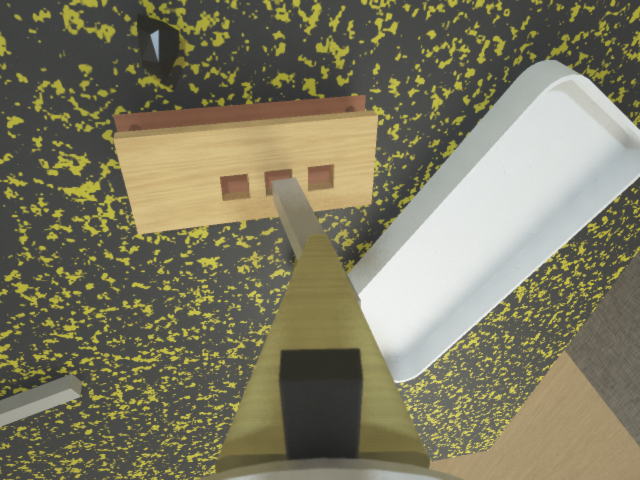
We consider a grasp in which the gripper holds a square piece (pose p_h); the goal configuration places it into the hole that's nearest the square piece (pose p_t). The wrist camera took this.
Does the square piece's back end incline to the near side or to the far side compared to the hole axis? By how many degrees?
Far side, 1°

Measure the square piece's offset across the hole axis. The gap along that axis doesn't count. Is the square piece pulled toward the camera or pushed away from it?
pushed

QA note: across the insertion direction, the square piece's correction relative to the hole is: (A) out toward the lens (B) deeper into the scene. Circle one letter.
A

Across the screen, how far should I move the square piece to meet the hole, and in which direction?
1.1 mm to the left

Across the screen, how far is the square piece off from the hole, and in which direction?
1.1 mm to the right

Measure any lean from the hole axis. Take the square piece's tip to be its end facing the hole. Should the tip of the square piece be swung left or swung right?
It should be swung right.

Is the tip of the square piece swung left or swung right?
It's swung left.
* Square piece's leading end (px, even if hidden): (284,189)
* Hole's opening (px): (278,182)
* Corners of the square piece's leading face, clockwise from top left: (272,181), (294,178), (295,197), (274,200)
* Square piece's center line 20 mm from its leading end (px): (294,212)
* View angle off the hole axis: 29°
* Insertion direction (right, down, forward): [-0.25, -0.56, 0.79]
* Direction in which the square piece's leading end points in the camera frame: [-0.28, -0.56, 0.78]
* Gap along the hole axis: 1.8 mm
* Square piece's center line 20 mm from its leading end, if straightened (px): (293,212)
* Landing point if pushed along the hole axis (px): (283,187)
